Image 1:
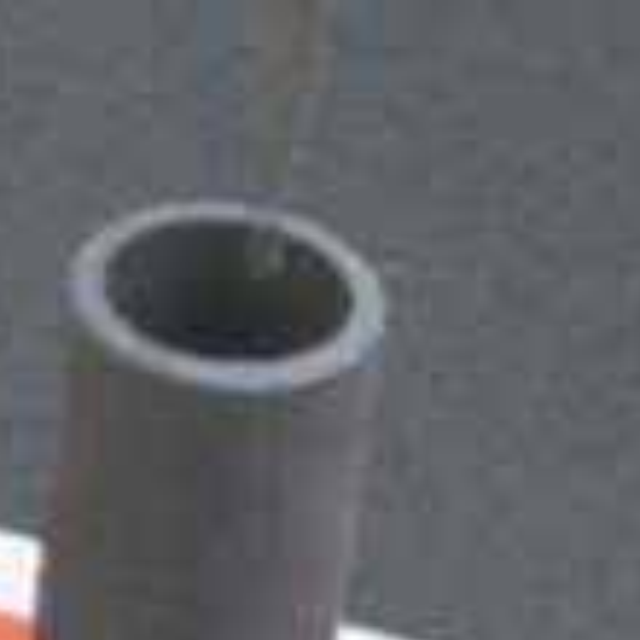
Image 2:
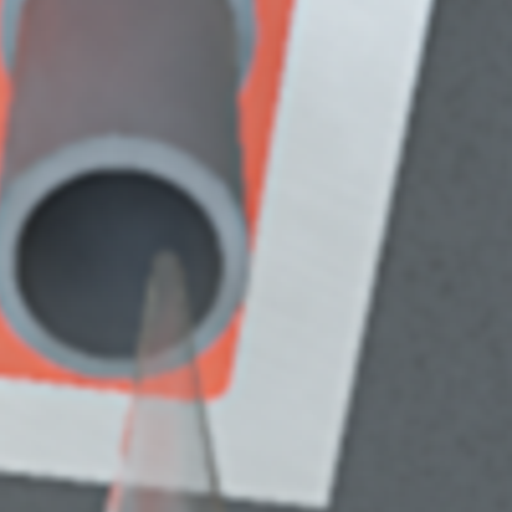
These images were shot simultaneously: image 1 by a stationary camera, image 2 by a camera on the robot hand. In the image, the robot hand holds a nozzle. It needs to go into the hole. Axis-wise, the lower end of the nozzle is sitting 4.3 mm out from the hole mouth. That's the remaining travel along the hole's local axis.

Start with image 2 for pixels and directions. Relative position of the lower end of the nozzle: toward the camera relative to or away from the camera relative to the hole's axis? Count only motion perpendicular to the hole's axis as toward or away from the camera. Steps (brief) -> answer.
Image 2: tip at [167, 263], hole at [118, 266]
Image 1: tip at [259, 272], hole at [227, 290]
Let g be the gap along the axis, d the offset away from image 2's camera, and s the offset to the right in image 2
s ≈ 3.6 mm
In image 2 it looks -0.4 mm out along the axis: 0.44 g + 0.9 d - 0.02 s = -0.4
In image 1 it looks 1.3 mm out along the axis: 0.83 g + 0.07 d - 0.56 s = 1.3
Solving: g = 4.2 mm, d = -2.4 mm
Answer: Toward

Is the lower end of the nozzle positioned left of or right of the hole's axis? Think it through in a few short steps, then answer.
Tip at [167, 263], hole at [118, 266]
Gap along the axis ≈ 4.3 mm
Pushed straight in, it lands at [167, 238]
Its miss has a component of 47.9 px right
Scale that way ≈ 13.18 px/mm
Offset = 47.9 / 13.18 = 3.6 mm
Answer: Right
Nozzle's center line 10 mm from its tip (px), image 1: [276, 139]
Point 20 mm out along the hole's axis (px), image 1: [261, 24]
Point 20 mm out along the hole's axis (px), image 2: [113, 394]
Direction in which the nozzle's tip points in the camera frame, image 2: [0.00, -0.60, 0.80]
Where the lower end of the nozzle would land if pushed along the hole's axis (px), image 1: [252, 328]
